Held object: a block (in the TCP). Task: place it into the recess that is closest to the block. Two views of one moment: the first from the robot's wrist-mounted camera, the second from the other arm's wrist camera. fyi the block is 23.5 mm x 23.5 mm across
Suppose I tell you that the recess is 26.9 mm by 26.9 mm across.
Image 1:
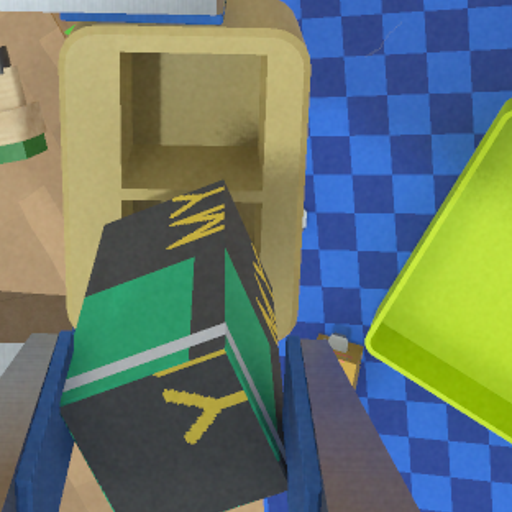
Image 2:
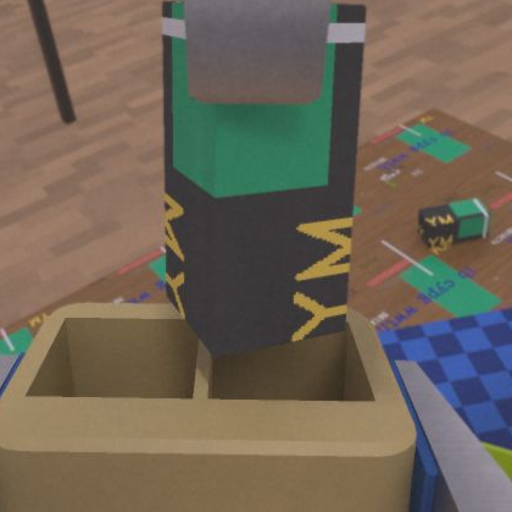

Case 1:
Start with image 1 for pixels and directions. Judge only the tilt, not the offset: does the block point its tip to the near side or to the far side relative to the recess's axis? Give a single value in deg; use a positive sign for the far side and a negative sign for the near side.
0
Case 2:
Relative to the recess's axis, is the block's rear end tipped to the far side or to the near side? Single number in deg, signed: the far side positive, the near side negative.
0
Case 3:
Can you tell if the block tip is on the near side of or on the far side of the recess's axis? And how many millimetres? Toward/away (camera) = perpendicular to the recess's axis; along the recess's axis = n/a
6.3 mm to the near side
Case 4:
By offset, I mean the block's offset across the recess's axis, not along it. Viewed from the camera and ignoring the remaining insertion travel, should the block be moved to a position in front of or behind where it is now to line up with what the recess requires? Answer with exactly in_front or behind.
behind
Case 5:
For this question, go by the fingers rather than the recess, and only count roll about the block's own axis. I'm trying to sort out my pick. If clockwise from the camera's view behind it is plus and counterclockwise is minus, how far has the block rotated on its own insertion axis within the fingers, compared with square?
-24°
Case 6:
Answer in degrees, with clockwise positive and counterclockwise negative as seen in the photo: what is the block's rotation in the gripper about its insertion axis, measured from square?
-24°
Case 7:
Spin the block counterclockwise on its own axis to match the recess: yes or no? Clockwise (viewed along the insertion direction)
no
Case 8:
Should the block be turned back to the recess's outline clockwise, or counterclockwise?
clockwise
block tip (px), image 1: (189, 255)
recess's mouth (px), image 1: (191, 264)
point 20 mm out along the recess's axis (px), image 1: (187, 319)
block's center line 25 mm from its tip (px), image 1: (183, 330)
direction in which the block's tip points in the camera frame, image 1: [0.02, -0.30, 0.95]
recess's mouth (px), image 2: (285, 356)
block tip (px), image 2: (251, 313)
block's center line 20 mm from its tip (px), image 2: (253, 204)
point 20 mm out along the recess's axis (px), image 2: (289, 251)
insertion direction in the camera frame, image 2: [-0.01, 0.96, 0.27]
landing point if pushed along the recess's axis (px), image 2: (250, 356)
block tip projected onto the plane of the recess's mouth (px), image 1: (190, 234)
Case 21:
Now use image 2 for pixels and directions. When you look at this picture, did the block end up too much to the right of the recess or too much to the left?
left
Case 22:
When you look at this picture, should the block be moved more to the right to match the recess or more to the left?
right
